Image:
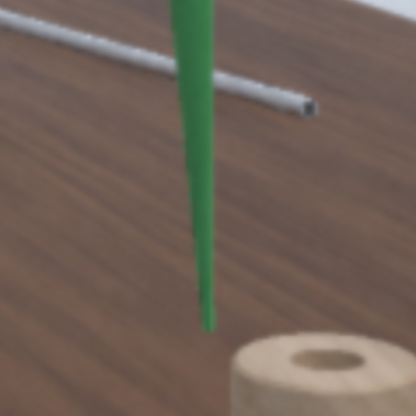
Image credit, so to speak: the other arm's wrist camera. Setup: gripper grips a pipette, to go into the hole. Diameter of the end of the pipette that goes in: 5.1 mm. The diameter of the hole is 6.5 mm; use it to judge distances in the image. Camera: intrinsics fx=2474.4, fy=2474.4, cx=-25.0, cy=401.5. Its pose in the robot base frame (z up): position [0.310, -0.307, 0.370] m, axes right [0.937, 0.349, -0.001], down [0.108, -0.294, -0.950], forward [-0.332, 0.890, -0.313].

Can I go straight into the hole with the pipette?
Not yet. Swing the pipette's top 4° to the right and 11° further from the camera, pivoting on its tip. Move the pipette 10 mm to the right and 2 mm nearer to the camera. Then push it straight in.

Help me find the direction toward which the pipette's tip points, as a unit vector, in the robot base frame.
[0.02, 0.20, -0.98]

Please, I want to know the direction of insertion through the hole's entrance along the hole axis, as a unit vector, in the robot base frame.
[0.00, 0.00, -1.00]

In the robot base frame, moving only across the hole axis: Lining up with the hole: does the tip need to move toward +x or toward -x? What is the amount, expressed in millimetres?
10 mm +x

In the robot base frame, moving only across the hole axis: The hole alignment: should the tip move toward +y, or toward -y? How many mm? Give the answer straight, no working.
1 mm +y
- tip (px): (208, 329)
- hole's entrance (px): (327, 359)
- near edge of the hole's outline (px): (327, 371)
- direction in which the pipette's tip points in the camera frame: [0.09, 0.87, 0.48]
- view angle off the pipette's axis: 63°
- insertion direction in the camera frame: [0.00, 0.95, 0.31]
